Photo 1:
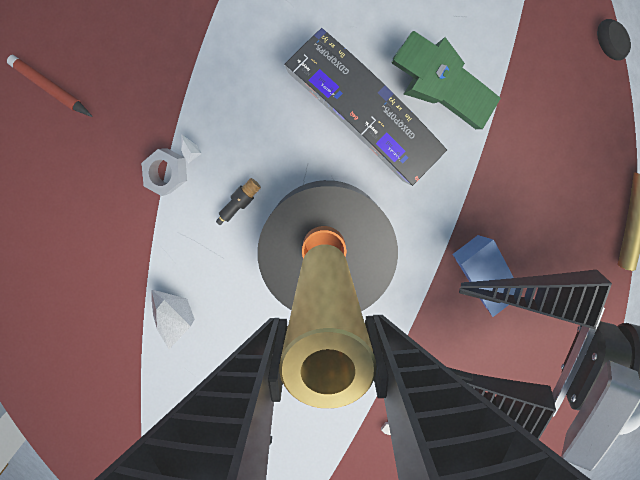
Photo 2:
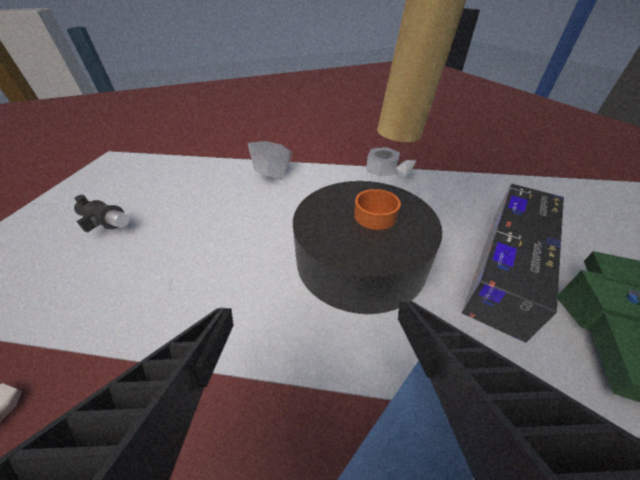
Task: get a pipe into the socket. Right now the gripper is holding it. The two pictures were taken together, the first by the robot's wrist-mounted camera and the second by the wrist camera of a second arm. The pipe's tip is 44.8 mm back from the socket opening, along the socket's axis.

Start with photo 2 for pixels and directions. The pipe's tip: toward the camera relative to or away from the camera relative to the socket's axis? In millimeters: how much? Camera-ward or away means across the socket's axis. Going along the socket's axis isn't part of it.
away, 3 mm
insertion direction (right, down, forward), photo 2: [0.01, 0.73, 0.68]
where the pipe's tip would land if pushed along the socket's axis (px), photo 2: (386, 200)
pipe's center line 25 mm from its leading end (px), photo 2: (412, 82)
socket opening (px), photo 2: (377, 201)
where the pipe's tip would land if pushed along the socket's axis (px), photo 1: (323, 242)
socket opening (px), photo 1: (324, 251)

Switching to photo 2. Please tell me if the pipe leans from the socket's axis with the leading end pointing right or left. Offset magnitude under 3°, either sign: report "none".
left
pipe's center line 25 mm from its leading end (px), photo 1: (325, 280)

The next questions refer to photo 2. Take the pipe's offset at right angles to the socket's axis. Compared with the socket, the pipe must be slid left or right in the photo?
Left

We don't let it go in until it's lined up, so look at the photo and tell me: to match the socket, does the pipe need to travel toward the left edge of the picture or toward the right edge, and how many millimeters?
Toward the left edge, 6 mm
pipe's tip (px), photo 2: (398, 133)
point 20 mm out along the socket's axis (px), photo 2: (381, 174)
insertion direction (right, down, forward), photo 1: [-0.03, -0.27, 0.96]
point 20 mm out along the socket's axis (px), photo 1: (324, 262)
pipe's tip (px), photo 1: (324, 266)

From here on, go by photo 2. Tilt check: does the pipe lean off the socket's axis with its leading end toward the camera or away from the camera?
toward

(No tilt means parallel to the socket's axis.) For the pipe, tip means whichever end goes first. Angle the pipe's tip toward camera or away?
away

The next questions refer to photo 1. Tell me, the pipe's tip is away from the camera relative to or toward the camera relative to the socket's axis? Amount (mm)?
toward, 6 mm

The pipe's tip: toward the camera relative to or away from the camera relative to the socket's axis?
toward
